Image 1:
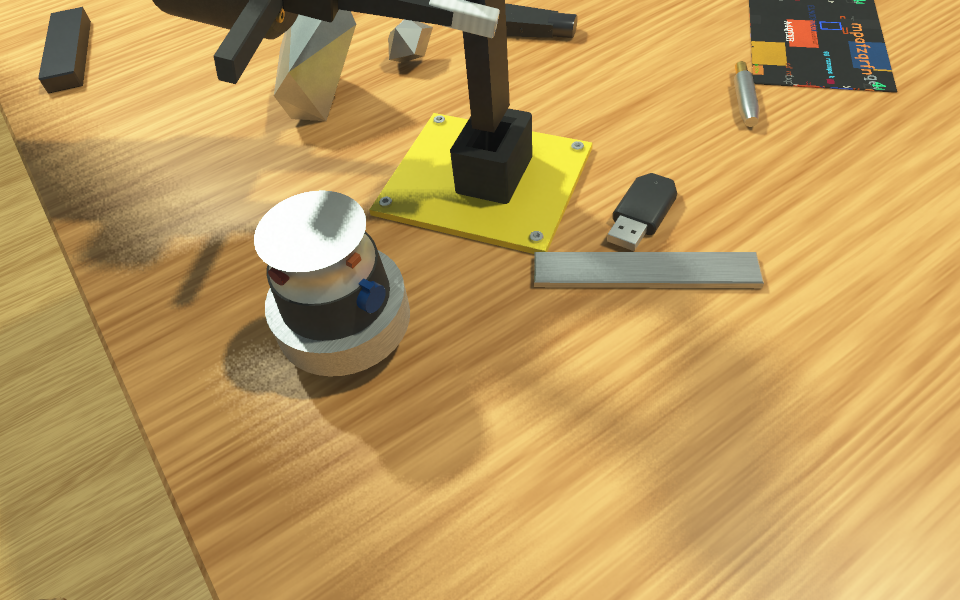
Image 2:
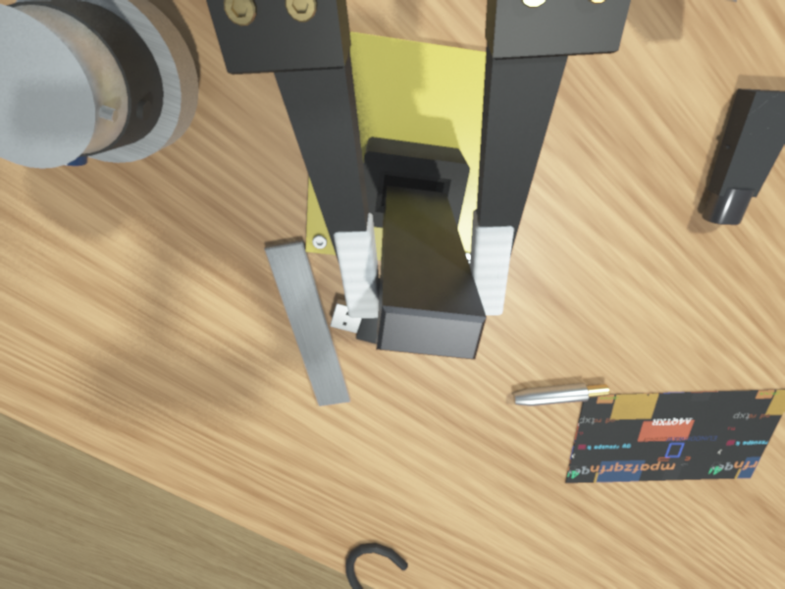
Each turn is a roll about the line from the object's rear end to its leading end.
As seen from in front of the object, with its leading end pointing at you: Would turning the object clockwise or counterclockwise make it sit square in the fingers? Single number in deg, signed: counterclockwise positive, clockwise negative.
-11
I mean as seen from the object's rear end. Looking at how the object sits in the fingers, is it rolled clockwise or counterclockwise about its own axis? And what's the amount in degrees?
clockwise, 11°
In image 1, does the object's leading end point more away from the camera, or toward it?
away
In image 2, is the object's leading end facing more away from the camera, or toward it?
away
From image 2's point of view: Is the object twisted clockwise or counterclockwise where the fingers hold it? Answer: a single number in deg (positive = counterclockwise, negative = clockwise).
-11
